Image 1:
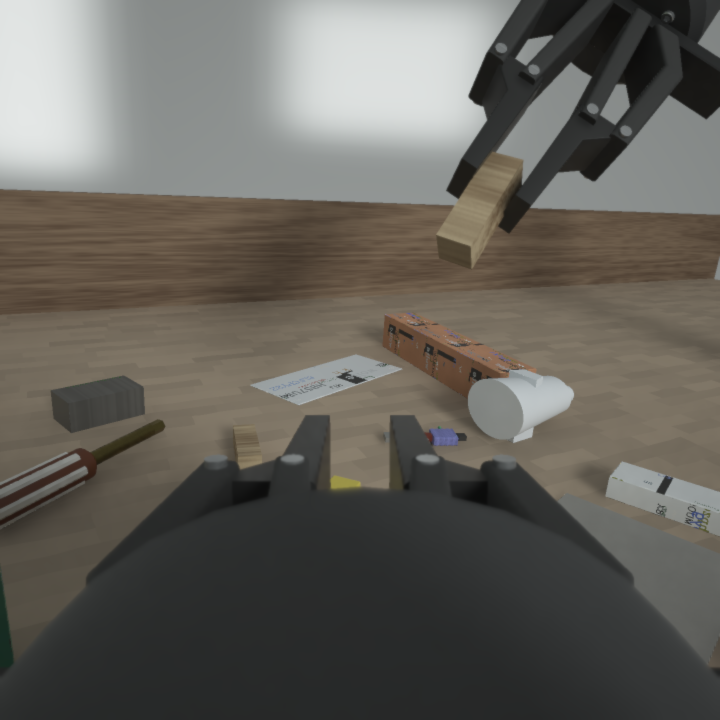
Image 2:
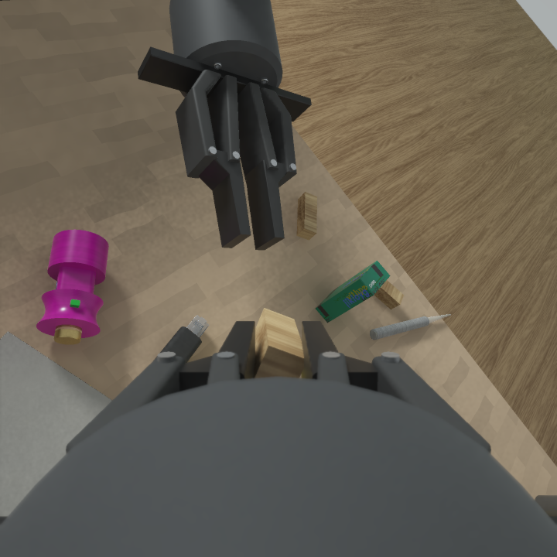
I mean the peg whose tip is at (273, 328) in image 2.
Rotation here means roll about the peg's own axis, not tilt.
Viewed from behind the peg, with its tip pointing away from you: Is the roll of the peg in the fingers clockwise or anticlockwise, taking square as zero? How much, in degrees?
22 deg clockwise
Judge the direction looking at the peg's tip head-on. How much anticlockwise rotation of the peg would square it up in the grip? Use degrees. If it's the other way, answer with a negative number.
-22
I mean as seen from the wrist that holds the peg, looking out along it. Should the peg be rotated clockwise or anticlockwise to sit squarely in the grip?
anticlockwise
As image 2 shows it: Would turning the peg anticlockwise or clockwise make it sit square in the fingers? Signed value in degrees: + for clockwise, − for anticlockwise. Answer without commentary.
-22
